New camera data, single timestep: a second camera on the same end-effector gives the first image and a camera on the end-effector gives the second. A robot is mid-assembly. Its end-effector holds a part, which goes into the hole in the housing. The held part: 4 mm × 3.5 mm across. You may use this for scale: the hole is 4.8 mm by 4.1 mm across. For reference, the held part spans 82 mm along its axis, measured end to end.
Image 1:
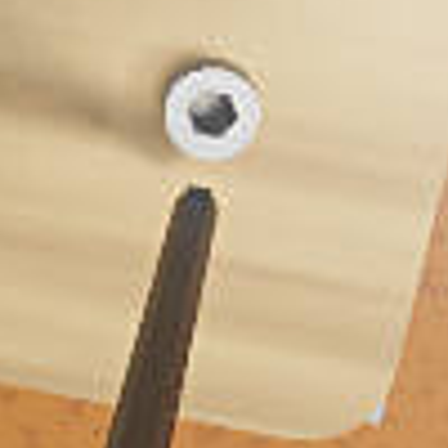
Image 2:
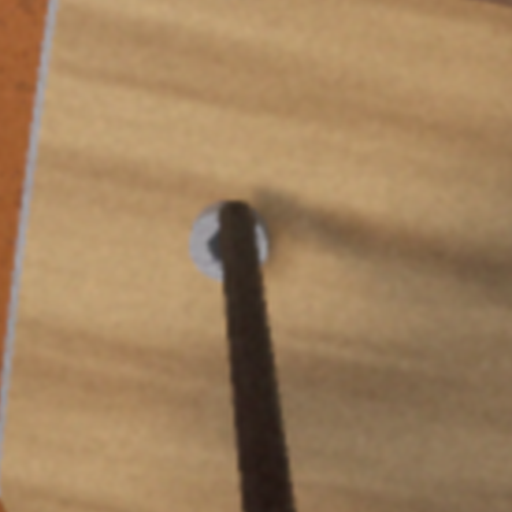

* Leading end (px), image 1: (197, 204)
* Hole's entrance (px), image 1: (212, 114)
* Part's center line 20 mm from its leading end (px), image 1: (174, 297)
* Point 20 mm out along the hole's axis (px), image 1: (226, 205)
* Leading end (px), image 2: (236, 214)
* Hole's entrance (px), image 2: (227, 247)
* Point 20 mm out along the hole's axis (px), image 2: (207, 331)
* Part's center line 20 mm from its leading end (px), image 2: (246, 310)
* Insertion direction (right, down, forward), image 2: [0.03, -0.22, 0.97]
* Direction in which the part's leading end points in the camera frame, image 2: [-0.11, -0.28, 0.95]
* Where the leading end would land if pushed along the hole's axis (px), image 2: (240, 194)
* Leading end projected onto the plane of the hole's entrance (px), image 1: (194, 179)

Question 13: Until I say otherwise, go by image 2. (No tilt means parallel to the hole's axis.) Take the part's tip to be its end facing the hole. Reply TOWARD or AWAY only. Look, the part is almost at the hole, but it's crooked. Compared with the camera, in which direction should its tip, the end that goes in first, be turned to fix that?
AWAY

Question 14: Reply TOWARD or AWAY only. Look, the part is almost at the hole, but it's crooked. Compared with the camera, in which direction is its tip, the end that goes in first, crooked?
TOWARD

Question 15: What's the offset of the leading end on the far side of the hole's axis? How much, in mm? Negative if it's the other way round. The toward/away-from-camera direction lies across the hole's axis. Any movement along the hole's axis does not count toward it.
-6.5

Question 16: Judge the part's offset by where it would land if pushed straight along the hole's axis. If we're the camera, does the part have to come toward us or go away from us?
away from us

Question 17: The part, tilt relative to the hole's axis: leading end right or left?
Left

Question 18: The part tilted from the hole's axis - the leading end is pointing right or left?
Left

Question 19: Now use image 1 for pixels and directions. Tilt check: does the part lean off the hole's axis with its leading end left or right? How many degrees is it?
7 degrees right
